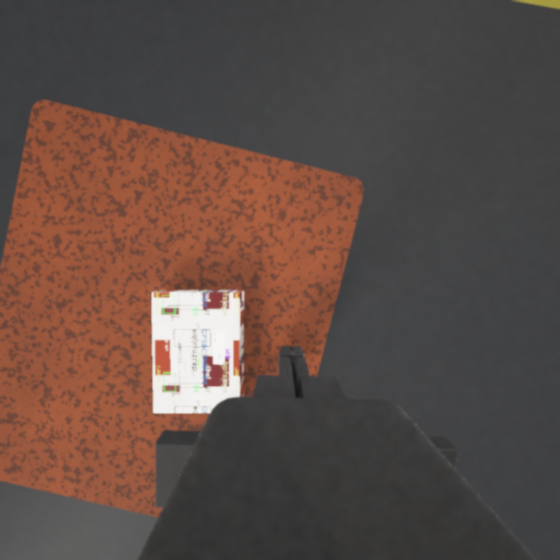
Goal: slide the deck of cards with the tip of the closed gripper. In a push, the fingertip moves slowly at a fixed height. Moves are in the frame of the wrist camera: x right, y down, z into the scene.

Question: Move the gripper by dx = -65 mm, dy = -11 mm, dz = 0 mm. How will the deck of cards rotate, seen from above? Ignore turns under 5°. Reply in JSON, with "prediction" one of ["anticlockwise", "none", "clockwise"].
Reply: {"prediction": "none"}
